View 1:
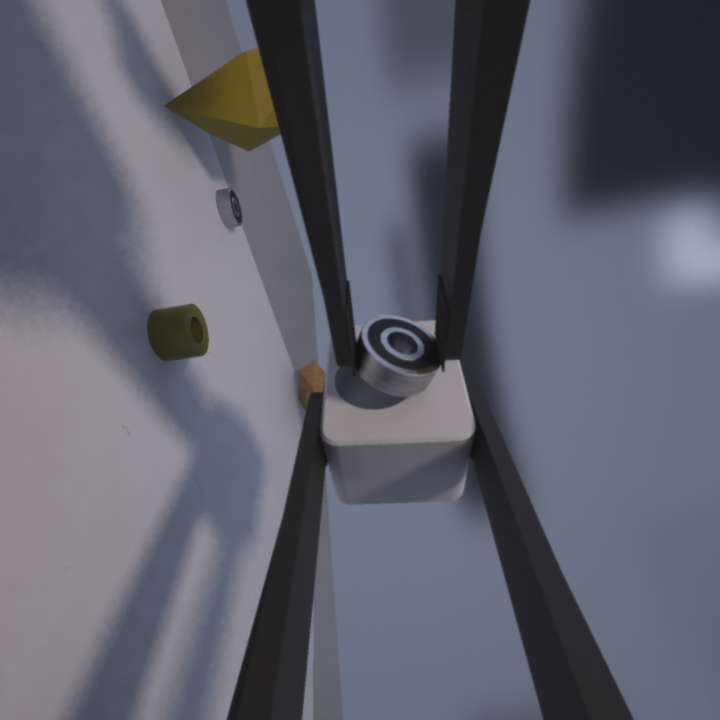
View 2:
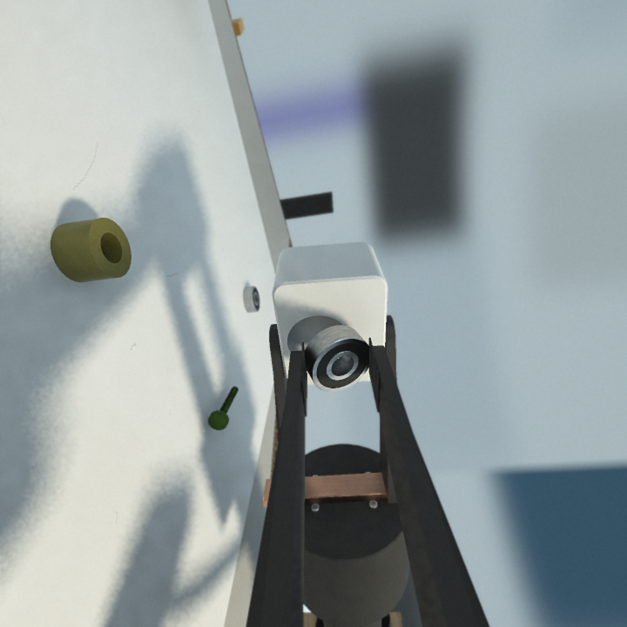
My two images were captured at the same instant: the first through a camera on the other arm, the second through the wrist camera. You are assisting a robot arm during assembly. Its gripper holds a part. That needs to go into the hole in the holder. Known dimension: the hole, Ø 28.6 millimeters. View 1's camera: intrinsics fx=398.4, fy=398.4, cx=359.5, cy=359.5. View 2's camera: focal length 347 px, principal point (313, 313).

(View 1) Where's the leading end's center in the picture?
(392, 364)
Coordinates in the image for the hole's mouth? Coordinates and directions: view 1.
(375, 377)
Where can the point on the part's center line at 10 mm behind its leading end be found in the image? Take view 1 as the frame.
(402, 342)
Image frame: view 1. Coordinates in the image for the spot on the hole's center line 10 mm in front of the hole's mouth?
(373, 357)
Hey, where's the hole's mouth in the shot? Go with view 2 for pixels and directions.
(318, 341)
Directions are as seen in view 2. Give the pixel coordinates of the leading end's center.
(332, 352)
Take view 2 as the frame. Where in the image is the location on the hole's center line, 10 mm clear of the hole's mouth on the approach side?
(319, 356)
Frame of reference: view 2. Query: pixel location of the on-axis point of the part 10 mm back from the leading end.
(342, 366)
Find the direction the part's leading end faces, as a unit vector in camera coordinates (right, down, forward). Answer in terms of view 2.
[-0.36, -0.49, 0.80]
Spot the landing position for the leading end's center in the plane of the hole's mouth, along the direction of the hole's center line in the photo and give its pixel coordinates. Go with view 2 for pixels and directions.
(332, 342)
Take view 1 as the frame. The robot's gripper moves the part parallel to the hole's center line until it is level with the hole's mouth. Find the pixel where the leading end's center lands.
(392, 378)
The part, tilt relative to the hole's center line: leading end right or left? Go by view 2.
left
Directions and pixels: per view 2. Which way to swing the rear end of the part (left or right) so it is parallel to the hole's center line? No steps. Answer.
left
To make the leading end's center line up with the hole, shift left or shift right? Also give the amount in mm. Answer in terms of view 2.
left, 6 mm
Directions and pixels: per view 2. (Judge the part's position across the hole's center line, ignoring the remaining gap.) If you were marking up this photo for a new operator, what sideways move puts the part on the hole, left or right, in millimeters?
Left, 6 mm
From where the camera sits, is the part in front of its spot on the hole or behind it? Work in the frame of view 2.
behind
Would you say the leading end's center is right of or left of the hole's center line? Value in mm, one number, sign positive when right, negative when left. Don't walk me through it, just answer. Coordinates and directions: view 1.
+6
